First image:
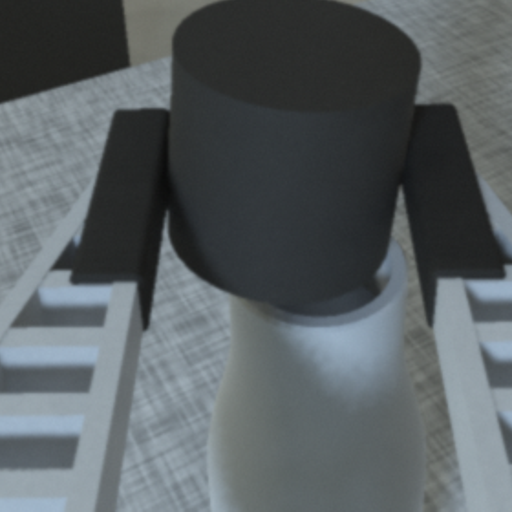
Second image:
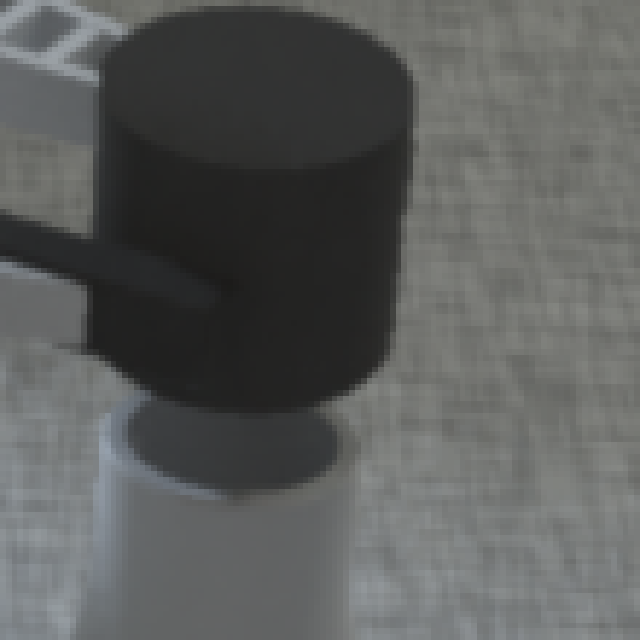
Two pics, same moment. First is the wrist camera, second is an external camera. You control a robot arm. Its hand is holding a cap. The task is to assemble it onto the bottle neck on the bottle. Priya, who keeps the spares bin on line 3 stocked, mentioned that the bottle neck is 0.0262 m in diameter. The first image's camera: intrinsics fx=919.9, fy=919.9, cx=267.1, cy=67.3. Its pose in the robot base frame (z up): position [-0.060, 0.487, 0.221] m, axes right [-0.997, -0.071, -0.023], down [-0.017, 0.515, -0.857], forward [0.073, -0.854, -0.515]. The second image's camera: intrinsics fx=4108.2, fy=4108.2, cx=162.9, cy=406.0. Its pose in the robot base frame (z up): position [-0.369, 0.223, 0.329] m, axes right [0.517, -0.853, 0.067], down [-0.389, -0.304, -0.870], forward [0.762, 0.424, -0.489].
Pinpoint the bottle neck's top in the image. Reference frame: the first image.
(317, 261)

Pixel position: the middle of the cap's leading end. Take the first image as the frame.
(278, 226)

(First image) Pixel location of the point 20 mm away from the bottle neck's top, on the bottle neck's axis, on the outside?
(318, 148)

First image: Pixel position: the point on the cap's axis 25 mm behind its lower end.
(294, 67)

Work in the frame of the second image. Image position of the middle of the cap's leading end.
(239, 327)

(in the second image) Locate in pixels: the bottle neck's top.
(233, 437)

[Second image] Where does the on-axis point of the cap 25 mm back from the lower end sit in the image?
(255, 110)

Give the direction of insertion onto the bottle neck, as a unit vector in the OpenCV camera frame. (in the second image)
[-0.07, 0.87, 0.49]

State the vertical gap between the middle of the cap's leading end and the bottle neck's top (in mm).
9.0 mm

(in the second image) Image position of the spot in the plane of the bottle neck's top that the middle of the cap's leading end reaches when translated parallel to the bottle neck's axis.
(233, 406)

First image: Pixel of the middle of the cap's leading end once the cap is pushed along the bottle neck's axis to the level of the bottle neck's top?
(279, 275)

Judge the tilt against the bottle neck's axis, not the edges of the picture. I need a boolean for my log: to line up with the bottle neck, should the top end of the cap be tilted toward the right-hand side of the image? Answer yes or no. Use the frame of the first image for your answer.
no

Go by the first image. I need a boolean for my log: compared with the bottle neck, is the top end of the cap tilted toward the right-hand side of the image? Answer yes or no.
yes

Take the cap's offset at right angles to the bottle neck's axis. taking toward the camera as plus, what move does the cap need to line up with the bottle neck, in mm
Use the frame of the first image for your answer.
-2.8 mm
